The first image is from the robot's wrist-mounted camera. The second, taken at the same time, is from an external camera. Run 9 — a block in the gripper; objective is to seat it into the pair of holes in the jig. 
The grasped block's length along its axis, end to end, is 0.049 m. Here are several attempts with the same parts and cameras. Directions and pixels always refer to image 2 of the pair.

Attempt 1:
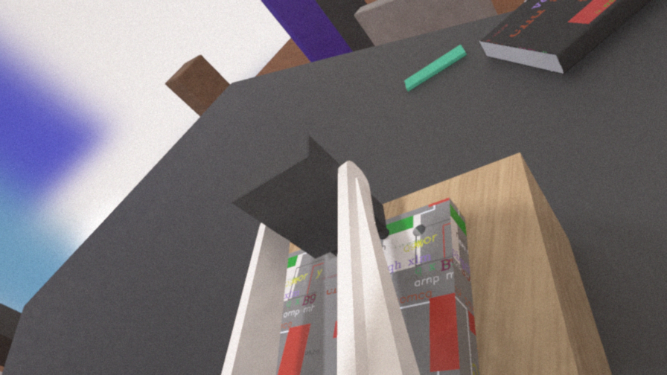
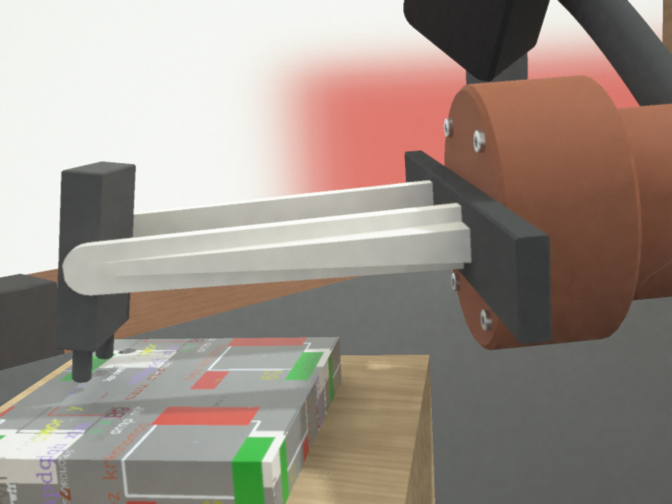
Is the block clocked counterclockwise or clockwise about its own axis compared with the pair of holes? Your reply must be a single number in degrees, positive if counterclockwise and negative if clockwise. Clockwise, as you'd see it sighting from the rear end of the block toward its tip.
8
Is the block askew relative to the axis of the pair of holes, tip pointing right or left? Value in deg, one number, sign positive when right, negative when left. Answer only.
-8
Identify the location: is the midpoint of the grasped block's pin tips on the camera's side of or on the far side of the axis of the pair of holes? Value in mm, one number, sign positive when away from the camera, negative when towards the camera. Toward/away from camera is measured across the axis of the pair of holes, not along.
-11.2
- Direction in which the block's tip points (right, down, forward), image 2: [-0.09, 0.98, 0.17]
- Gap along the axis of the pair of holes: 2.2 mm

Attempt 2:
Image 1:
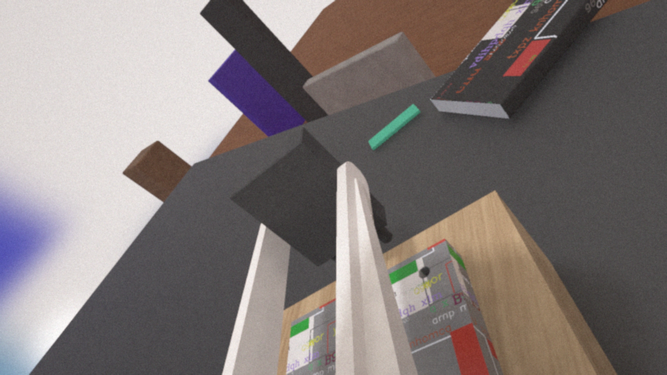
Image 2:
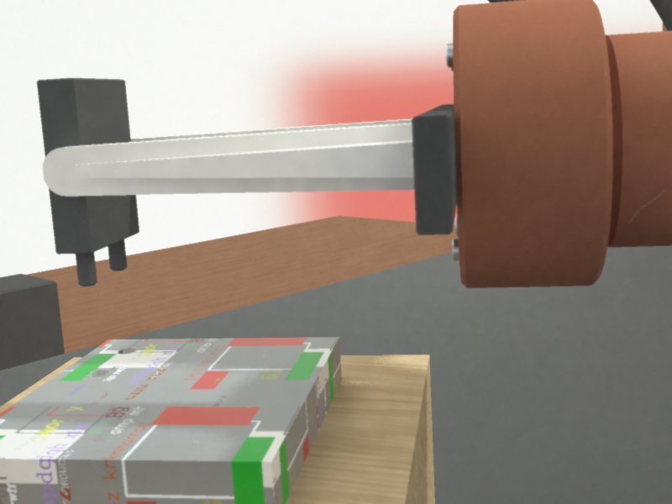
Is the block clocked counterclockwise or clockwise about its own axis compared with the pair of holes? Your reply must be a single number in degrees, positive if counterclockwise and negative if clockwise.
0
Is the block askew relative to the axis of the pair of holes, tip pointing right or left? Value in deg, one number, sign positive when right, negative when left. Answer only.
0
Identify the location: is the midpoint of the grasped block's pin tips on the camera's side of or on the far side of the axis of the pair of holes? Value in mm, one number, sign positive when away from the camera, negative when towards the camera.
0.0
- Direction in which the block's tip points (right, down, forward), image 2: [0.05, 0.98, 0.17]
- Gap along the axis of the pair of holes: 22.4 mm

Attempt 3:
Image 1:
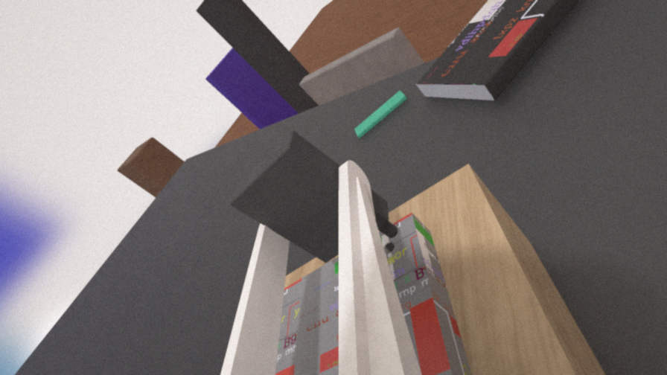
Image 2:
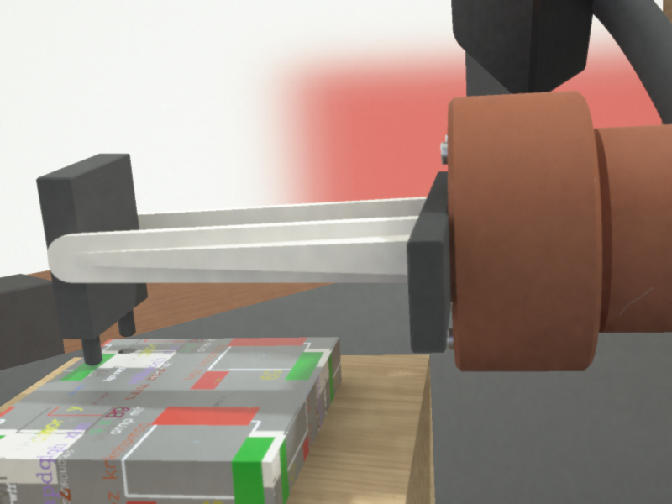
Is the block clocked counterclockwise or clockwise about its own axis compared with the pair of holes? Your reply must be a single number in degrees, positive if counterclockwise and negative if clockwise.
-5
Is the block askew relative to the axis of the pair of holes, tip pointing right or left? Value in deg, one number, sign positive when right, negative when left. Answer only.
2
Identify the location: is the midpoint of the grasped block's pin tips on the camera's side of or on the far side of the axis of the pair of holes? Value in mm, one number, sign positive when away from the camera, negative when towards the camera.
5.5
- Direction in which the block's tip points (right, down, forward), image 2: [0.05, 0.96, 0.29]
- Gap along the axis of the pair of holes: 2.1 mm

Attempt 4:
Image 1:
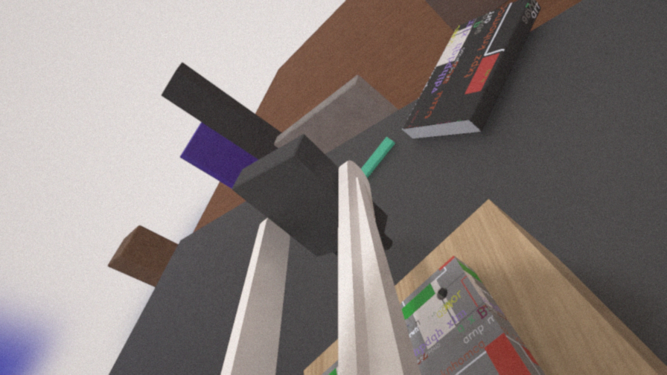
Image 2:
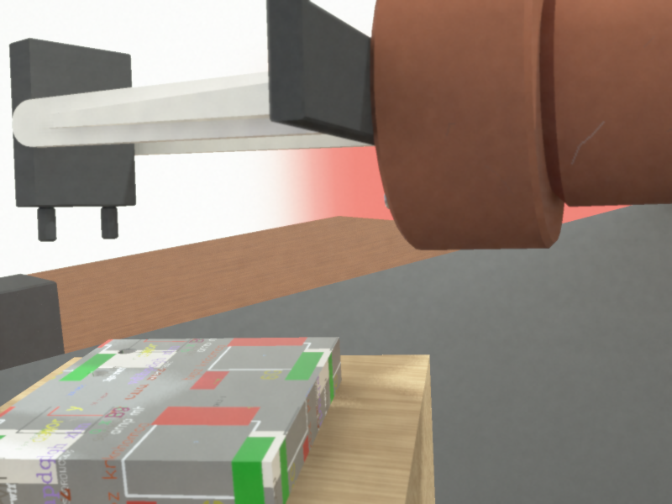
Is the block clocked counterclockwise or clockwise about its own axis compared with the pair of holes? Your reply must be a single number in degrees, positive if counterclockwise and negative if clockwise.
-30
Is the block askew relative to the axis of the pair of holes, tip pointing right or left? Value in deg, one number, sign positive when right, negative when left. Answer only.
-4
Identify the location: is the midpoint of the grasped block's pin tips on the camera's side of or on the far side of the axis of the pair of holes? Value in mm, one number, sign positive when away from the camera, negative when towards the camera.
7.2
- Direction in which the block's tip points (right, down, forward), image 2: [0.03, 1.00, 0.03]
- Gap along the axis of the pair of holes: 31.3 mm

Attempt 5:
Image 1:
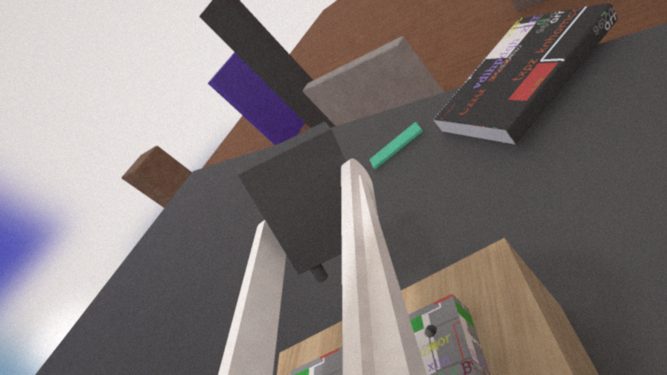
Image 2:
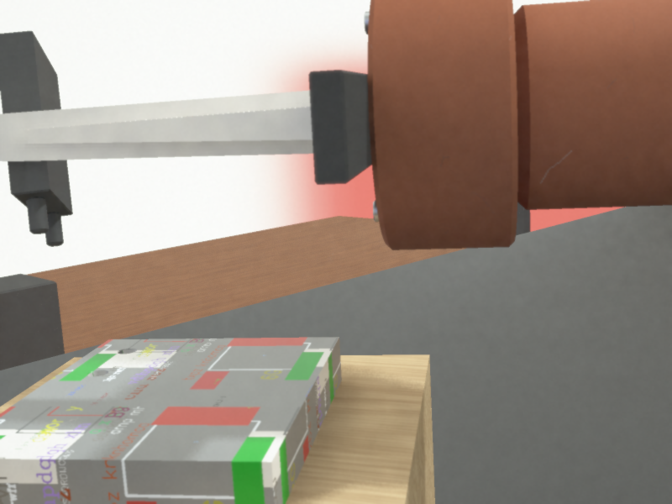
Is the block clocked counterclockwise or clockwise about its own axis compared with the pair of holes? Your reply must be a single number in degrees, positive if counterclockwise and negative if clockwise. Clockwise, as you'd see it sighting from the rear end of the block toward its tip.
17
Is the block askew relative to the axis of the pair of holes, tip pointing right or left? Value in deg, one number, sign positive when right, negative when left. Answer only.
0
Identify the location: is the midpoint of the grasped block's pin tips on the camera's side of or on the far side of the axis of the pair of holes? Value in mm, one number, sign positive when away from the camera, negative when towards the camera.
4.9
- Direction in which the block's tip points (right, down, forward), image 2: [0.15, 0.98, -0.14]
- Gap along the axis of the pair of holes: 32.7 mm

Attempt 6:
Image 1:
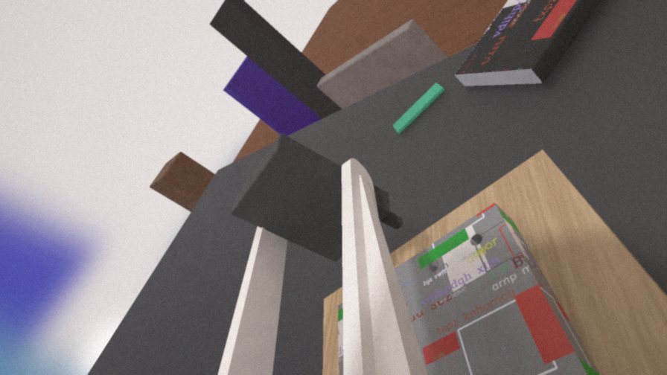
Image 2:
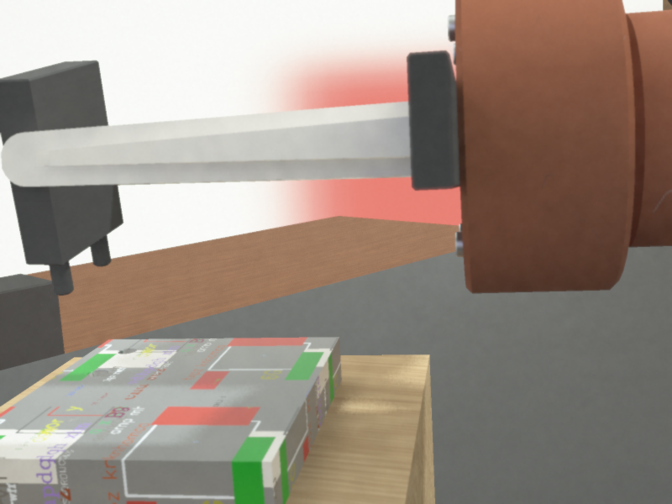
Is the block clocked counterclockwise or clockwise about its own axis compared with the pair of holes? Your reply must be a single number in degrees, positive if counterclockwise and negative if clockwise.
-4
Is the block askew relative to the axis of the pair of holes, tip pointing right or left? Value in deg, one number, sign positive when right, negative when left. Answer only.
3
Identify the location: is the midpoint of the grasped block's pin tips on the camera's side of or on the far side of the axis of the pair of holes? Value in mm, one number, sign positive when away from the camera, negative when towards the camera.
-11.8
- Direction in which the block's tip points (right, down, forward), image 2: [0.07, 0.94, 0.33]
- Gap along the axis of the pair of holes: 24.8 mm
